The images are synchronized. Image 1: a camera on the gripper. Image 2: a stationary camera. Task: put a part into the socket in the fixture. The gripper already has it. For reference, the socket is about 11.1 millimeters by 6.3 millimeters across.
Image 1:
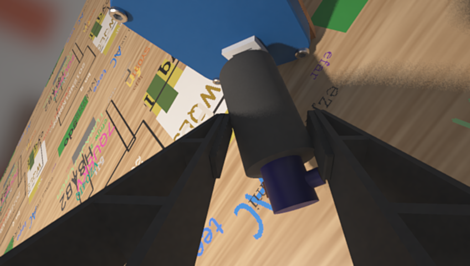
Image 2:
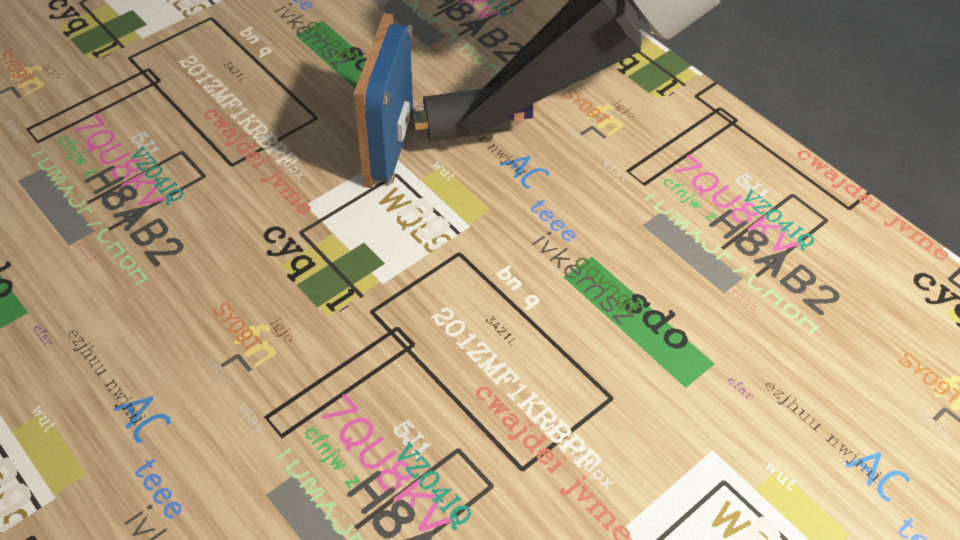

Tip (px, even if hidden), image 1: (242, 62)
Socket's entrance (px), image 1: (245, 55)
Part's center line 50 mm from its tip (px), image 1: (277, 156)
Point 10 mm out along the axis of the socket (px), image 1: (244, 73)
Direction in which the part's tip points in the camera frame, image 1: [-0.24, -0.85, 0.47]
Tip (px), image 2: (414, 120)
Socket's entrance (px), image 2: (405, 121)
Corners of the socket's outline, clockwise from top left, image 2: (407, 111), (408, 118), (403, 132), (403, 124)
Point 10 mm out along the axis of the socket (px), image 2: (422, 124)
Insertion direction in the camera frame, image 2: [-0.98, -0.16, 0.09]
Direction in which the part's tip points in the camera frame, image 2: [-0.98, 0.15, -0.10]
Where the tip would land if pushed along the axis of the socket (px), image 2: (405, 119)
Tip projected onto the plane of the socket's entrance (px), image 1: (243, 53)
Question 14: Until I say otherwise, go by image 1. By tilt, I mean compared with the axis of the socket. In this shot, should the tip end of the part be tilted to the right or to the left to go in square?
It should be tilted to the right.
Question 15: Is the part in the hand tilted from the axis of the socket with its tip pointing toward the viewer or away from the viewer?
Away
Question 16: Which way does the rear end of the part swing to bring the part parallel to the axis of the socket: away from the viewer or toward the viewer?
Away
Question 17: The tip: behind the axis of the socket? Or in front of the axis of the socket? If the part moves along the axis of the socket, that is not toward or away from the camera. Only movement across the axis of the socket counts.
In front
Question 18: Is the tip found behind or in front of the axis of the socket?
In front
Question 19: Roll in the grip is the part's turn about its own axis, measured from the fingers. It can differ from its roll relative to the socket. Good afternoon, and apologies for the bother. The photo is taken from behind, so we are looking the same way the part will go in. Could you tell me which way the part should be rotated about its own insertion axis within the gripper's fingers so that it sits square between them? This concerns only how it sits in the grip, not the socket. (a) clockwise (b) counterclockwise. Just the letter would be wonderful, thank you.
a
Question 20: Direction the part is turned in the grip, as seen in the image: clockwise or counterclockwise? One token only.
counterclockwise
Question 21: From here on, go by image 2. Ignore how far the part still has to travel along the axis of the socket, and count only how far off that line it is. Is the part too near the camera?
Yes
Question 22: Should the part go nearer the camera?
No
